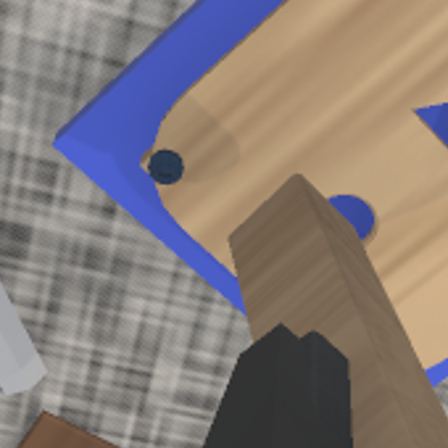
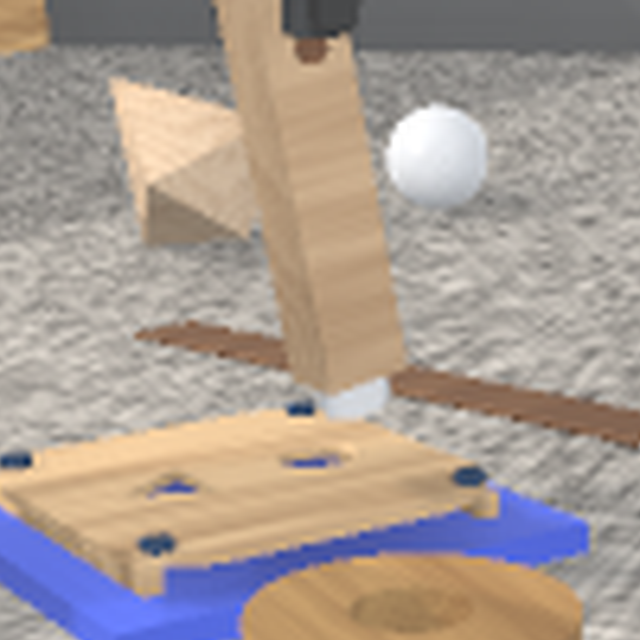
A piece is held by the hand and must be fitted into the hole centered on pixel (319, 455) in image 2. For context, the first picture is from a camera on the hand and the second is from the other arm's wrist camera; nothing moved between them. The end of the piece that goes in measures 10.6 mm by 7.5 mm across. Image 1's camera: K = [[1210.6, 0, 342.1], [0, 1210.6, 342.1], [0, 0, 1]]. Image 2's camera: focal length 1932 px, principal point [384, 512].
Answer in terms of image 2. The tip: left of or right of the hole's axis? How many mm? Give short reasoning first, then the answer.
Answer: Tip at [356, 408], hole at [319, 455]
Gap along the axis ≈ 9.1 mm
Pushed straight in, it lands at [358, 470]
Its miss has a component of 38.9 px right
Scale that way ≈ 6.91 px/mm
Offset = 38.9 / 6.91 = 5.6 mm
Answer: Right, 5.6 mm
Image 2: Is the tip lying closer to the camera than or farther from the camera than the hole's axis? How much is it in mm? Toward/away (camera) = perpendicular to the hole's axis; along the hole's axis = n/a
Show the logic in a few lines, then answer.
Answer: Image 2: tip at [356, 408], hole at [319, 455]
Image 1: tip at [286, 218], hole at [335, 230]
Let g be the gap along the axis, d the offset away from image 2's camera, and s the offset to the right in image 2
s ≈ 5.6 mm
In image 2 it looks 6.5 mm out along the axis: 0.96 g + 0.28 d = 6.5
In image 1 it looks -2.2 mm out along the axis: 0.48 g + 0.87 d + 0.1 s = -2.2
Solving: g = 9.2 mm, d = -8.2 mm
Answer: Closer, 8.2 mm
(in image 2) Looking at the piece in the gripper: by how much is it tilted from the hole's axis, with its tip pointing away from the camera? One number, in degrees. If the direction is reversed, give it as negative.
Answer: +5
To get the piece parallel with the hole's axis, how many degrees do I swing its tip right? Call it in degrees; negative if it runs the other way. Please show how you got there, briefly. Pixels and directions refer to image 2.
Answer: Tip at [356, 408]
50 mm back along its center line: [289, 55]
If it were straight, that would be at [345, 46]
The difference has a component of 56.1 px left
At about 7.55 px/mm, that's 56.1 / 7.55 = 7.4 mm
Its tail end leans asin(7.4 / 50) = 9° that way, so its tip points right
Answer: -9
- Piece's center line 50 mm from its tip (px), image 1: [353, 403]
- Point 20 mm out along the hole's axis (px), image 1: [341, 303]
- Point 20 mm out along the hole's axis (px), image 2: [314, 322]
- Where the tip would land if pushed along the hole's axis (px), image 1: [285, 188]
